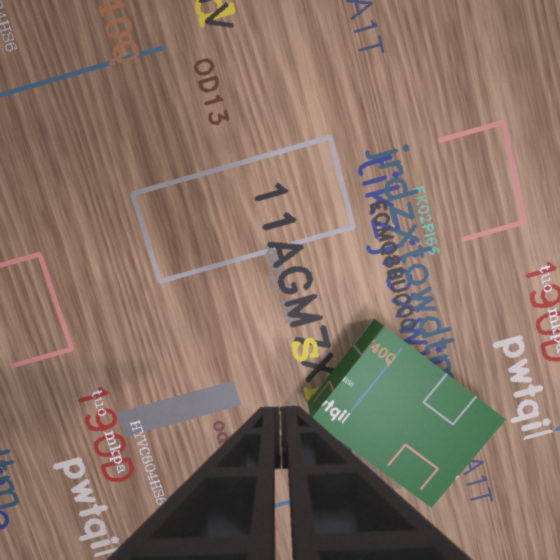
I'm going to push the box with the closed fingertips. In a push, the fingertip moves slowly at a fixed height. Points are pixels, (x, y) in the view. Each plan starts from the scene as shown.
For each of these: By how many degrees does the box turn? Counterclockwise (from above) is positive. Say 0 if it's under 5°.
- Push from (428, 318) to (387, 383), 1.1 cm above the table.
25
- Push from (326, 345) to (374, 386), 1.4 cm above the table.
0
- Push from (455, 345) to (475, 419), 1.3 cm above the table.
-20
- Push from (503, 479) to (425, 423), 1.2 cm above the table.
0
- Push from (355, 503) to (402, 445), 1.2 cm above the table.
18
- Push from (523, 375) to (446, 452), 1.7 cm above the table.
-35
